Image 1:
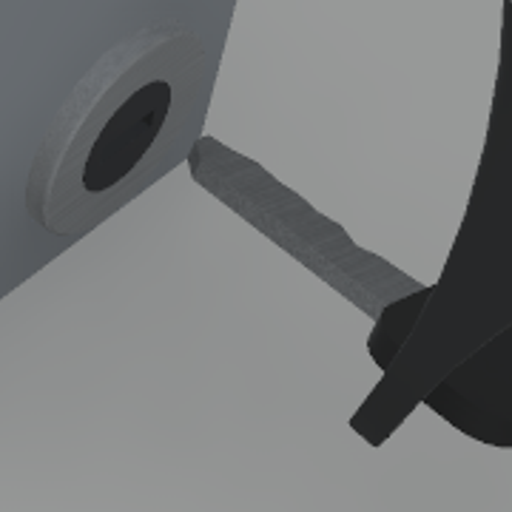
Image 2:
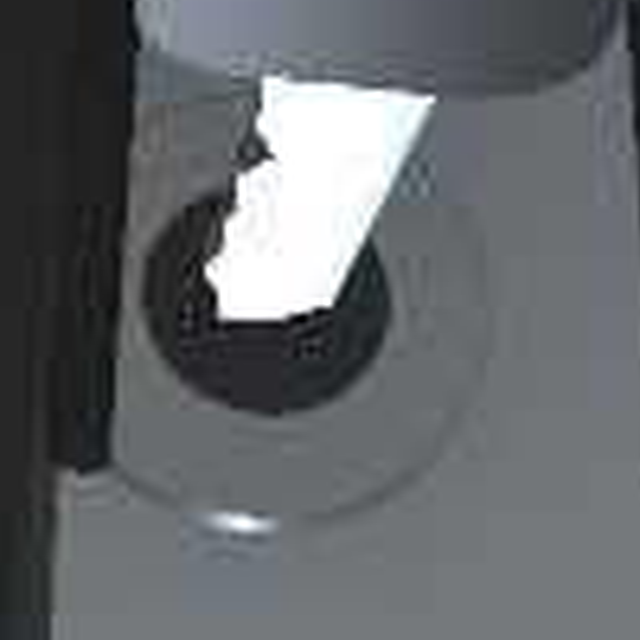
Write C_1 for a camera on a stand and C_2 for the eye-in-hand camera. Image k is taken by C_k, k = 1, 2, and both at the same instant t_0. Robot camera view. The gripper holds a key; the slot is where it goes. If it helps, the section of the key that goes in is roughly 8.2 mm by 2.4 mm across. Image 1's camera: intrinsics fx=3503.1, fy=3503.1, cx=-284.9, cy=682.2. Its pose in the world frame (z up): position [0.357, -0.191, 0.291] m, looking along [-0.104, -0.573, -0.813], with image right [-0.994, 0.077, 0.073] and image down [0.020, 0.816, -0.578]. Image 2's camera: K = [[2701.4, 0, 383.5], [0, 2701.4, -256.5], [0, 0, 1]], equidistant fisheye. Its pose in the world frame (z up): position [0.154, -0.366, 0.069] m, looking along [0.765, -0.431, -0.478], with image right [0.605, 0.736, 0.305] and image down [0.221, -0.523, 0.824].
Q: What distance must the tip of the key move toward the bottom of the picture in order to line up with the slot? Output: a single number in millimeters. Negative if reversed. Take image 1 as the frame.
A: 3.6
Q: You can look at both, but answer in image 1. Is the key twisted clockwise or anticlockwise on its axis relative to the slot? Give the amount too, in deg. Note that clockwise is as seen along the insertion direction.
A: clockwise, 19°
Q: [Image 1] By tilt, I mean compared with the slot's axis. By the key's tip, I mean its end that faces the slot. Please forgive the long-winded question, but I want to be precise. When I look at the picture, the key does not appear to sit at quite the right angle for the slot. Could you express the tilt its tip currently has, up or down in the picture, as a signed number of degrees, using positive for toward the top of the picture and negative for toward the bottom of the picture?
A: +2°
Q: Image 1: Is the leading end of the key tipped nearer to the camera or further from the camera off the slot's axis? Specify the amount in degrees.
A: further, 2°
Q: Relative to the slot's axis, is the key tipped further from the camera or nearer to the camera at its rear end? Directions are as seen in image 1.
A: nearer
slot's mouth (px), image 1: (127, 136)
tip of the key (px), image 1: (198, 146)
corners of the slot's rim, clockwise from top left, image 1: (103, 146), (155, 108), (150, 126), (98, 165)
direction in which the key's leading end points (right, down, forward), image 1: [-0.68, -0.62, 0.39]
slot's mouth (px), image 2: (266, 296)
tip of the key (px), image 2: (245, 298)
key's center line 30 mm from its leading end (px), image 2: (351, 47)
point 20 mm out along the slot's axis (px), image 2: (314, 153)
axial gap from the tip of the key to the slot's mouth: 7.2 mm
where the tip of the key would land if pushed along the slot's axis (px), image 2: (230, 343)
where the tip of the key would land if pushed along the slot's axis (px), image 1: (147, 109)
